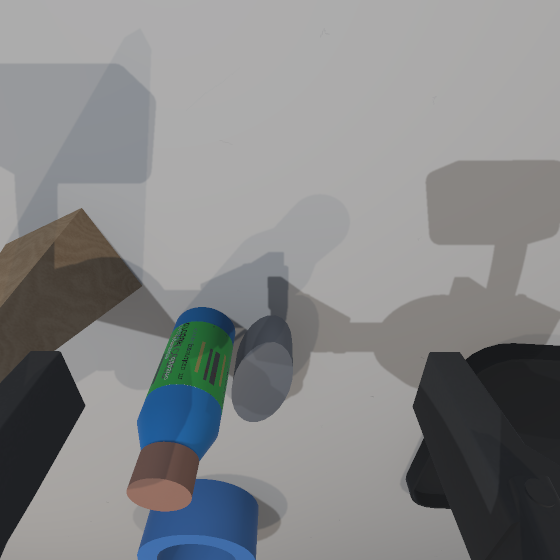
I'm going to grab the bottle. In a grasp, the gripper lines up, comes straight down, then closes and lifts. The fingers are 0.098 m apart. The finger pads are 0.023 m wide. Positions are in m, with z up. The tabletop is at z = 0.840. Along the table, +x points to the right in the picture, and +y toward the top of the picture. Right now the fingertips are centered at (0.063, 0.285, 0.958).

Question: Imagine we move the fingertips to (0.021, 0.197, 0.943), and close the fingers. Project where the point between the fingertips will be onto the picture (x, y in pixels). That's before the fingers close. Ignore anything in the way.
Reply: (165, 487)

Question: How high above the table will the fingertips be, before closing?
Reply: 0.103 m

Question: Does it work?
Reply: Yes
